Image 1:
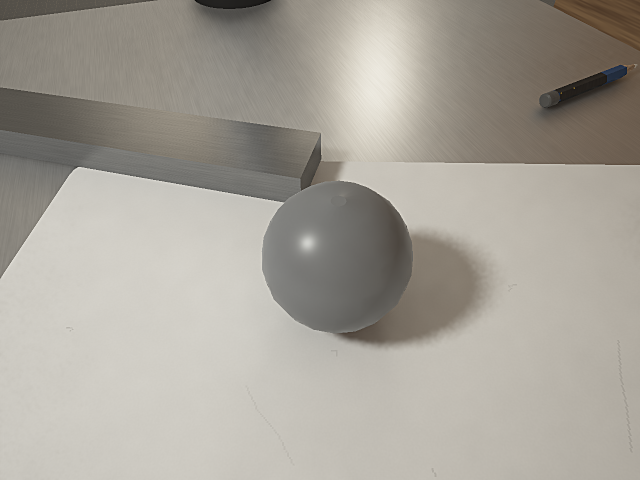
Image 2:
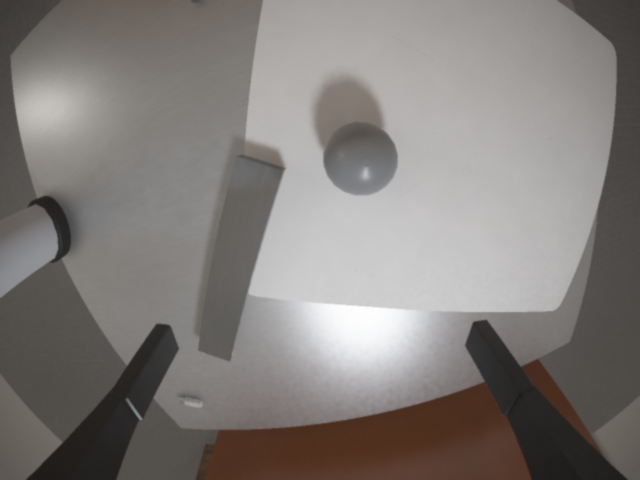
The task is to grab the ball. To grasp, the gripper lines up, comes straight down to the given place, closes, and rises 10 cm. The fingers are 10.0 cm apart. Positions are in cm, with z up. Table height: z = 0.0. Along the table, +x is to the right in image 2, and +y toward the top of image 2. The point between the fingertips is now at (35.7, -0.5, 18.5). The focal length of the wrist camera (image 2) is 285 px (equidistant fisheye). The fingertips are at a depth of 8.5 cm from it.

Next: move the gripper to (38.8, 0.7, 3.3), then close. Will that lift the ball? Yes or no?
No

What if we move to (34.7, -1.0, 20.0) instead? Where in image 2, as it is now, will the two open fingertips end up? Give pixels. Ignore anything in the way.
(140, 371) and (454, 378)

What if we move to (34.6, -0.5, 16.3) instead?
(173, 299) and (419, 299)

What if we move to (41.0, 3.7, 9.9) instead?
(326, 168) and (490, 174)

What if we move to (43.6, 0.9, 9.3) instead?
(370, 215) and (509, 216)
